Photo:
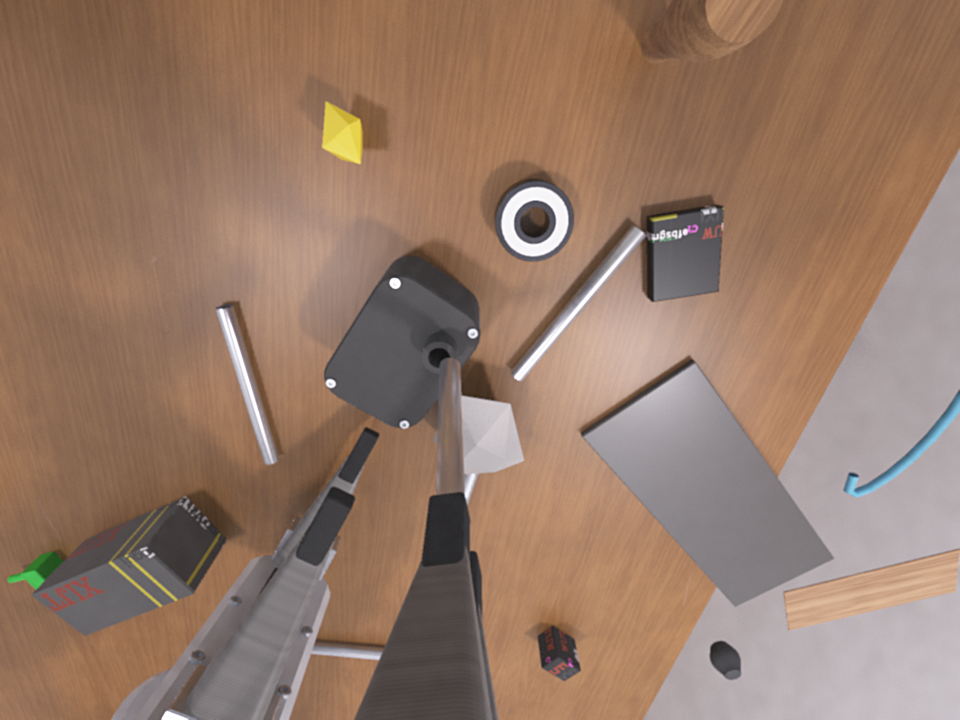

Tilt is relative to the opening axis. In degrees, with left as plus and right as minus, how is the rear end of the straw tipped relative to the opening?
-4°
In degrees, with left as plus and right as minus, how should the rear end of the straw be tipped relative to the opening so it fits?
+4°
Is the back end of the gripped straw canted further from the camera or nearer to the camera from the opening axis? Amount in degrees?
further, 7°
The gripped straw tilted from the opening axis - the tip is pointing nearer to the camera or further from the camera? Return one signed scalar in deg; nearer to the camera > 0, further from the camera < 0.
7
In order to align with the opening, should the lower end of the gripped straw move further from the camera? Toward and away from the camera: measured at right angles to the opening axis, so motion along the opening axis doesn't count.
yes
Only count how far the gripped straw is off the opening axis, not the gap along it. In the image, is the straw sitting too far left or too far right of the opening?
Right
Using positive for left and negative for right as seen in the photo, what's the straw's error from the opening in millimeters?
-4.4 mm
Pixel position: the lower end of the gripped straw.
[449, 366]
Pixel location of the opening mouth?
[439, 358]
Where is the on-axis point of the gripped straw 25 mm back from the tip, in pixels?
[450, 409]
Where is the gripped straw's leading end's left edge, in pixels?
[439, 365]
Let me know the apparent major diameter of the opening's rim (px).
23 px
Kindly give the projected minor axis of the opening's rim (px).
20 px
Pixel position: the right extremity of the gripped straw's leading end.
[460, 367]
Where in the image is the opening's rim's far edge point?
[438, 368]
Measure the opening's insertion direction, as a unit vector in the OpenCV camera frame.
[-0.01, -0.42, 0.91]
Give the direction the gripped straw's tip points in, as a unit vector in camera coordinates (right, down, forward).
[-0.06, -0.54, 0.84]
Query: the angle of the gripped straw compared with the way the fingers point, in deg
8°
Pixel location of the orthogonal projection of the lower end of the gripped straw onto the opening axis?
[437, 367]
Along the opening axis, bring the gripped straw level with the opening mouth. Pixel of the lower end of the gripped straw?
[450, 356]
